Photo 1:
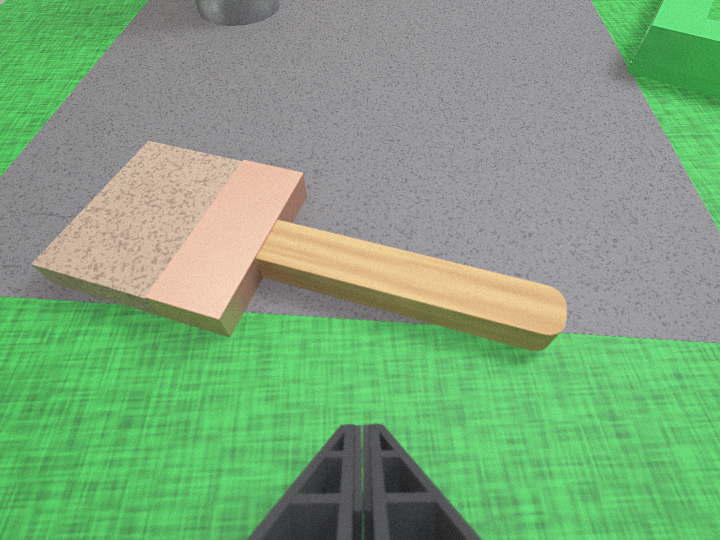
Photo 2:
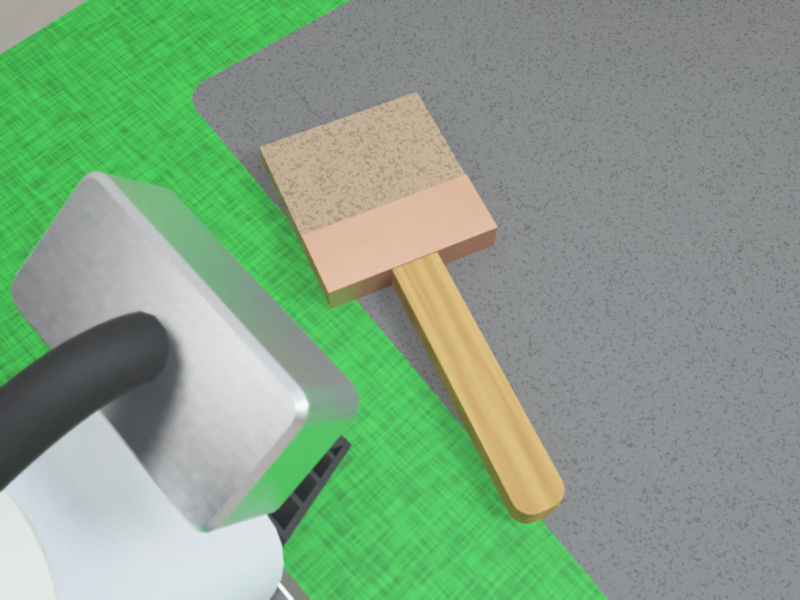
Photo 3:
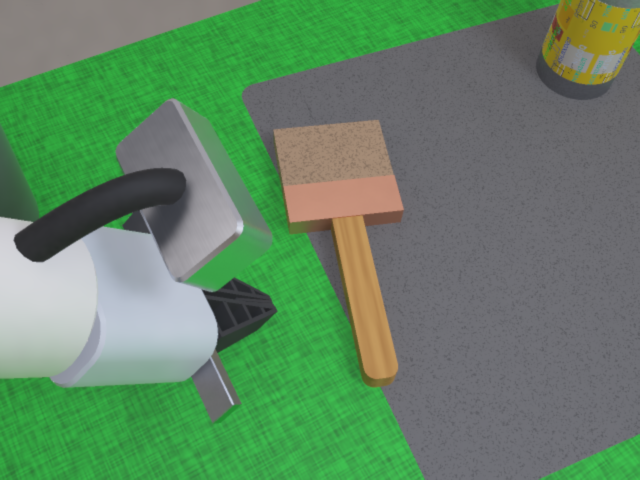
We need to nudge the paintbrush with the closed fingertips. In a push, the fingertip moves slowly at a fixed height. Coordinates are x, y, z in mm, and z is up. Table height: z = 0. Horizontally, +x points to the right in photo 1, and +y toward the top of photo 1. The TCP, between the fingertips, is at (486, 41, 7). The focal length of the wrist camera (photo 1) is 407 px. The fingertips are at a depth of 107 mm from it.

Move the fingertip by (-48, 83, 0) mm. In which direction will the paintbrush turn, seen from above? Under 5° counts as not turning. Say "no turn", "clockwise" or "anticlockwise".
no turn

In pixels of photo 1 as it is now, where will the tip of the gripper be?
(235, 217)

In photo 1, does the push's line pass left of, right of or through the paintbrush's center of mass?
Through it
